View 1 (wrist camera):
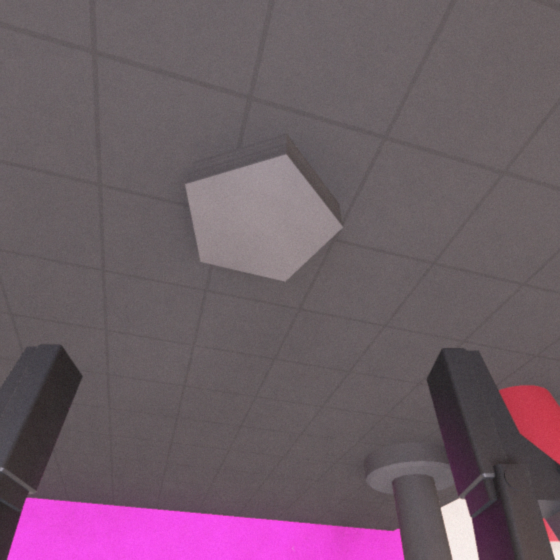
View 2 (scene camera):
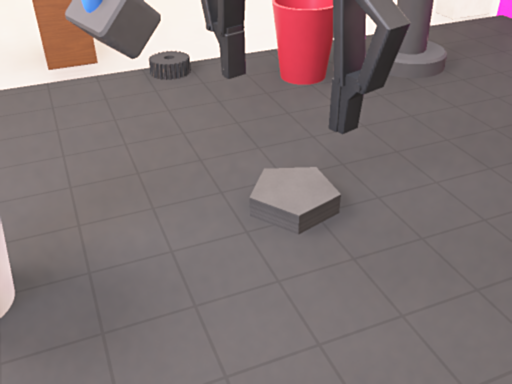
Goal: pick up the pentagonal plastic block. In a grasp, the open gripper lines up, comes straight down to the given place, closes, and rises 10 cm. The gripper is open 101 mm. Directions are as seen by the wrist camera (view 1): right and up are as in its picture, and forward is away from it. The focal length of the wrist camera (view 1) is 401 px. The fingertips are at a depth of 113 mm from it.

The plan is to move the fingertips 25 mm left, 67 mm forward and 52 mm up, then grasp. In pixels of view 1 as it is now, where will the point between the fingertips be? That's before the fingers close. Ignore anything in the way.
(207, 216)

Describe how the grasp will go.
A finger hits the pentagonal plastic block on the way in.
